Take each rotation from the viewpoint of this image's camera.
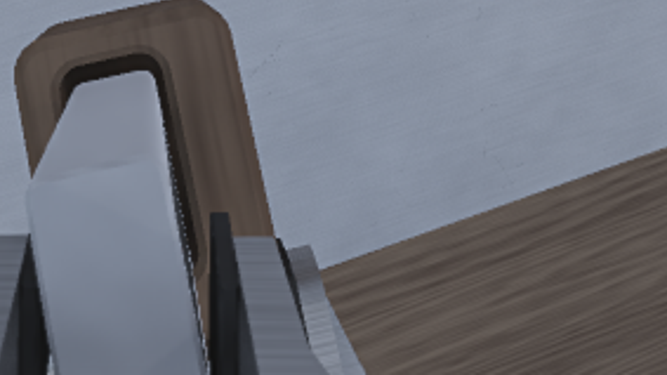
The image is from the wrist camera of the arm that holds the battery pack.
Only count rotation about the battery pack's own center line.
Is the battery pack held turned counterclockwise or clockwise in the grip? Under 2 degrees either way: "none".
counterclockwise
